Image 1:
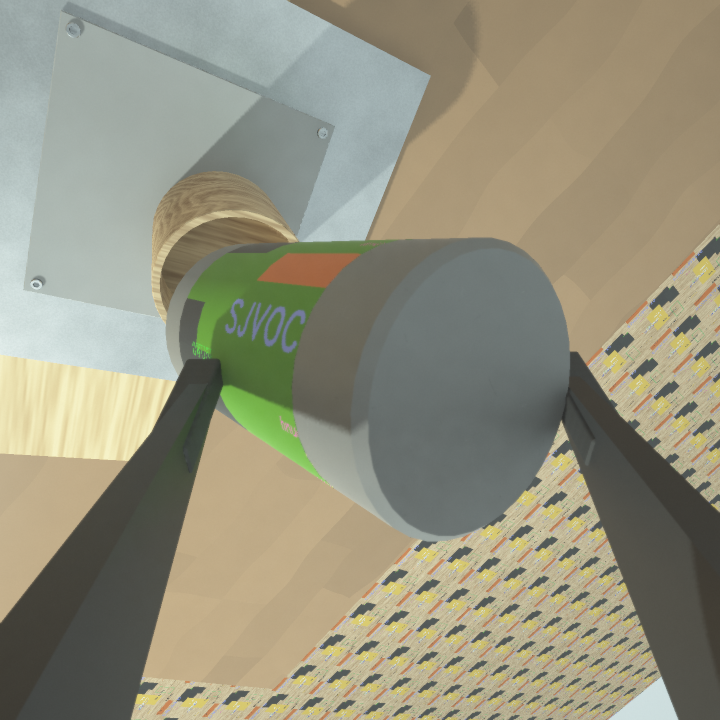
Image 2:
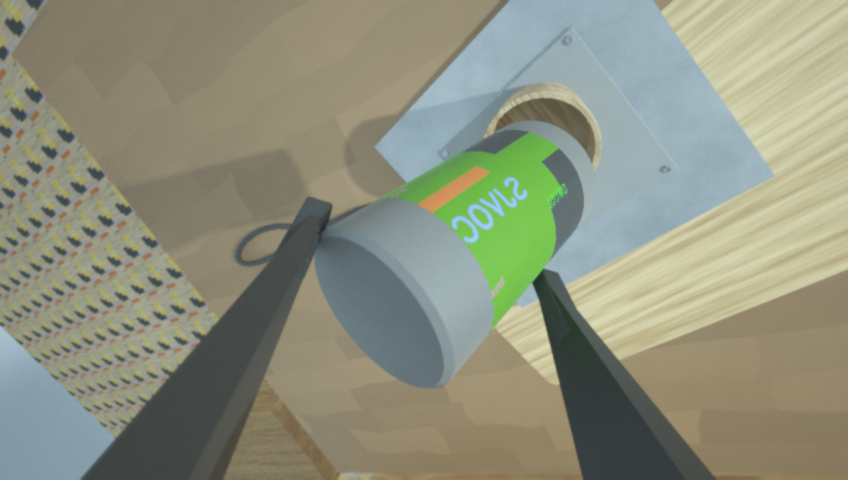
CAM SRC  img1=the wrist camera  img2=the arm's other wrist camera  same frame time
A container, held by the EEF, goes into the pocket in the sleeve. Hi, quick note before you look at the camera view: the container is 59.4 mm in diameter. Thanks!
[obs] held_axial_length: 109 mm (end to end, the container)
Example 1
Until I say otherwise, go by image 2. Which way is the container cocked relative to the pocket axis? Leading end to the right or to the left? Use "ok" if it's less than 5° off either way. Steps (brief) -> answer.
Leading end at (533, 180)
50 mm back along its center line: (477, 227)
If it were straight, that would be at (529, 222)
The difference has a component of 51.9 px to the left
At about 2.63 px/mm, that's 51.9 / 2.63 = 19.7 mm
Its back end leans asin(19.7 / 50) = 23° that way, so its leading end points to the right
So: right
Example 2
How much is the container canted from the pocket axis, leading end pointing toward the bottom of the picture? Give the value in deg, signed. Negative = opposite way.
-8
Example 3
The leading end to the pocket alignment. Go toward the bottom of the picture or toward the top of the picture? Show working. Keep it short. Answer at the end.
Leading end at (533, 180), pocket at (538, 153)
Gap along the axis ≈ 43.9 mm
Pushed straight in, it lands at (536, 158)
Its miss has a component of 5.0 px toward the bottom of the picture
Scale that way ≈ 1.7 px/mm
Offset = 5.0 / 1.7 = 2.9 mm
So: up
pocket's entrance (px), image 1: (236, 288)
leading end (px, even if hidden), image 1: (249, 328)
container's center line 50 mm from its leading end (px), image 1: (322, 349)
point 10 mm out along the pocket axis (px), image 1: (239, 297)
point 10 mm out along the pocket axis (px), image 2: (537, 157)
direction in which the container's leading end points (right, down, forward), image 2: [0.64, -0.48, 0.60]
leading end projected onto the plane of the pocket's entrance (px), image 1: (234, 281)
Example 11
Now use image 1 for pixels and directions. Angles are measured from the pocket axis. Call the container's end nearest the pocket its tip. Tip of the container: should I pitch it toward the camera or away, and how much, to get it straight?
Toward, 14°
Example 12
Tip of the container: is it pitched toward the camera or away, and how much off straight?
Away, 14°
